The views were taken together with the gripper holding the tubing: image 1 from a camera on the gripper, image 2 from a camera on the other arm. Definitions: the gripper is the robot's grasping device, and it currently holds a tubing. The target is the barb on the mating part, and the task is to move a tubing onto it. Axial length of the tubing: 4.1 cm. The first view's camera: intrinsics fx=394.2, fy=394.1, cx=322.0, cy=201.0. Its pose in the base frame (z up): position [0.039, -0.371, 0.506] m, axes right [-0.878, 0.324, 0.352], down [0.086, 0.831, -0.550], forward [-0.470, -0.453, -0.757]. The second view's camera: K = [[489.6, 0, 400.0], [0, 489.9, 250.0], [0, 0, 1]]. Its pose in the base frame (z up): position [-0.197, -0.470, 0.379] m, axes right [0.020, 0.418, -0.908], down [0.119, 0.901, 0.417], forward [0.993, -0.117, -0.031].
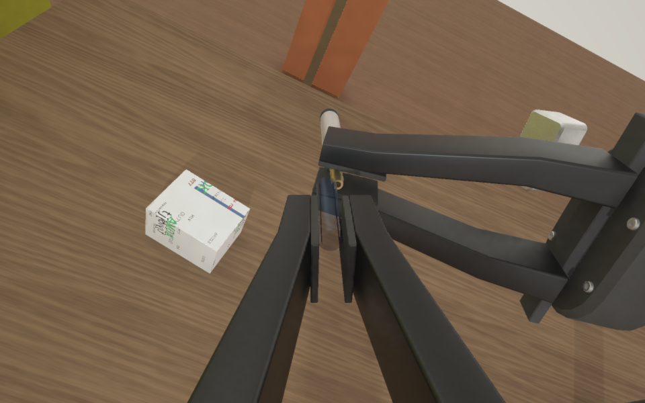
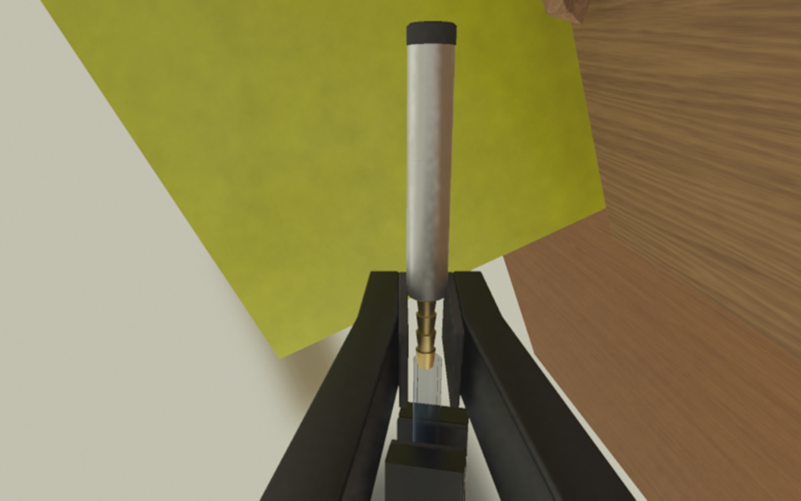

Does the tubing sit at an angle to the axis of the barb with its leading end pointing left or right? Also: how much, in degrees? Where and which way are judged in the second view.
0°
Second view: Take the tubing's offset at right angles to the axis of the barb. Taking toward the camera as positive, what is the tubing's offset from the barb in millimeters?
-4.8 mm
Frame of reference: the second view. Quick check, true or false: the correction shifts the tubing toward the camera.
True
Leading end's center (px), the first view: (326,185)
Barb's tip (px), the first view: (337,184)
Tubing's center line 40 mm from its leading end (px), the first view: (330,239)
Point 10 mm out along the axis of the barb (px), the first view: (339,195)
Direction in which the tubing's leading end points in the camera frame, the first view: [-0.02, -0.50, 0.86]
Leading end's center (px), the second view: (427,358)
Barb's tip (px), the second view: (425,365)
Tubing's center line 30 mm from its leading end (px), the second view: (426,439)
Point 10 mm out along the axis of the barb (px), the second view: (424,393)
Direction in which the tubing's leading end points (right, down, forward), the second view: [0.00, -0.95, -0.32]
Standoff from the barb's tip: 0.7 mm
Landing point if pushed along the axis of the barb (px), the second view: (427,356)
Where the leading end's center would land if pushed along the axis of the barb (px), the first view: (326,184)
